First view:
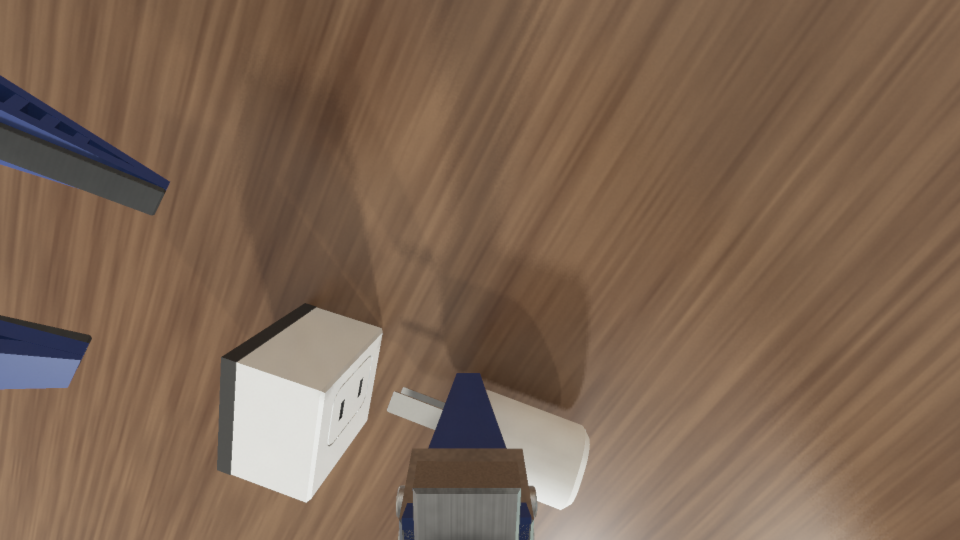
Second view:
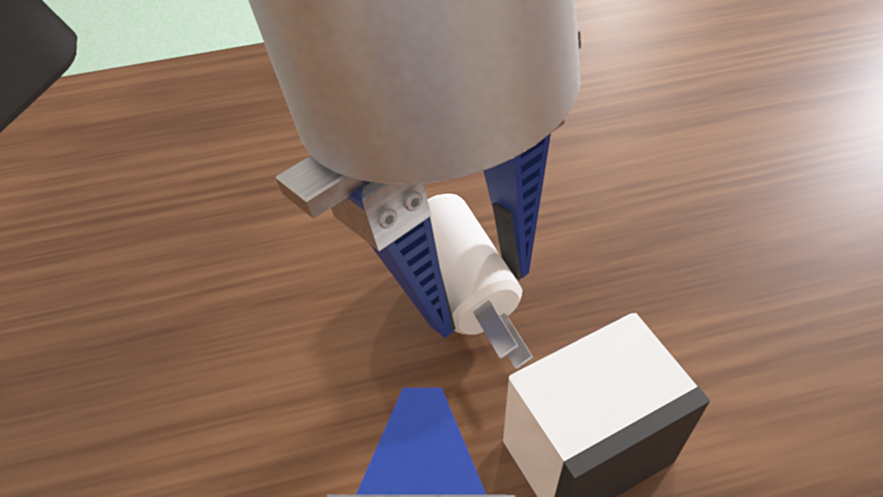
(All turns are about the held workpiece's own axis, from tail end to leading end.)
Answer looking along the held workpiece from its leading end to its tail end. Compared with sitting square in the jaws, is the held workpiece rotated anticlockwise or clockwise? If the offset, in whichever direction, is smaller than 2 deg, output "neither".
anticlockwise
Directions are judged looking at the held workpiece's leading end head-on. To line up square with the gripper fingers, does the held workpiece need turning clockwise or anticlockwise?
clockwise
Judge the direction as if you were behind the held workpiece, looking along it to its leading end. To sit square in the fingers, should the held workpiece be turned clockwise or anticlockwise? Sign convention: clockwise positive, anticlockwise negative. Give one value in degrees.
-26.7
